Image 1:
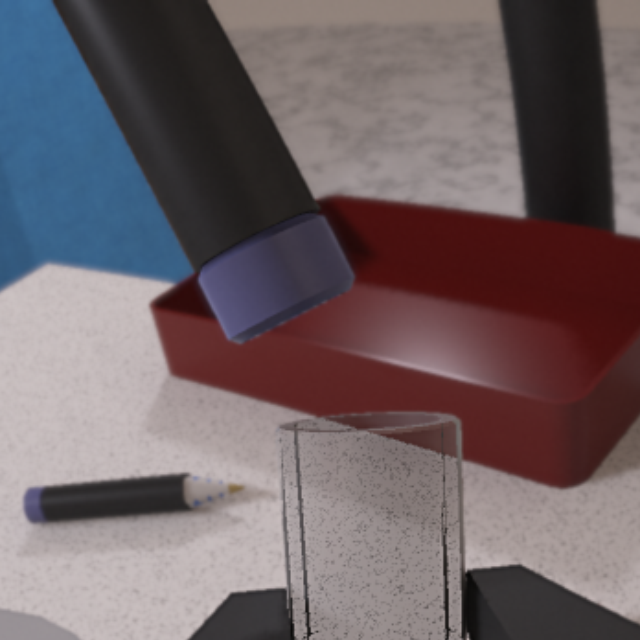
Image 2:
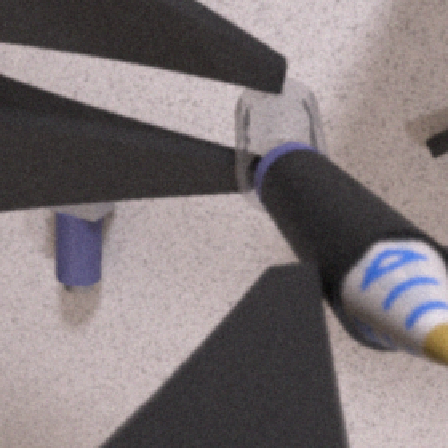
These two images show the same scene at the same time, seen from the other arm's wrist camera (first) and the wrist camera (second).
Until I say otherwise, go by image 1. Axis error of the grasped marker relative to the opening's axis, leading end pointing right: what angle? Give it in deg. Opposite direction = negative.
+22.8
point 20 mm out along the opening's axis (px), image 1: [356, 240]
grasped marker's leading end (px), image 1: [295, 316]
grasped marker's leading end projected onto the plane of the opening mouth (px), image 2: [288, 148]
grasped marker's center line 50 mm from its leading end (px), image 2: [355, 247]
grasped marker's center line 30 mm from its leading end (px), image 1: [171, 78]
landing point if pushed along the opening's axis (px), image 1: [303, 426]
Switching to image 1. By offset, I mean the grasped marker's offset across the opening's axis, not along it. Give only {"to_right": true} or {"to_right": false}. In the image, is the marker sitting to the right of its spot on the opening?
{"to_right": false}
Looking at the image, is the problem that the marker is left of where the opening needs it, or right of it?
It's left of it.
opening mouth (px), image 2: [284, 177]
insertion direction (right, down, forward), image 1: [0.07, 0.97, 0.22]
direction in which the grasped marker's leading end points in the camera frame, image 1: [0.45, 0.87, 0.19]
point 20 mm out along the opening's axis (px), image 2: [290, 233]
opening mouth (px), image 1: [367, 421]
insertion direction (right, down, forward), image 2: [-0.06, -0.59, 0.81]
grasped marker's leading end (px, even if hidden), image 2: [292, 180]
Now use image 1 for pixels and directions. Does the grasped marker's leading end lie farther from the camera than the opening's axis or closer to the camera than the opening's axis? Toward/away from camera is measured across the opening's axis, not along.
closer
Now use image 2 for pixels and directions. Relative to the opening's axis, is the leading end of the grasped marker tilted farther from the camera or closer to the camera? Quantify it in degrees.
farther, 21.2°
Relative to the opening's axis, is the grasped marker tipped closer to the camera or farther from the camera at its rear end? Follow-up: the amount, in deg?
closer, 21.2°
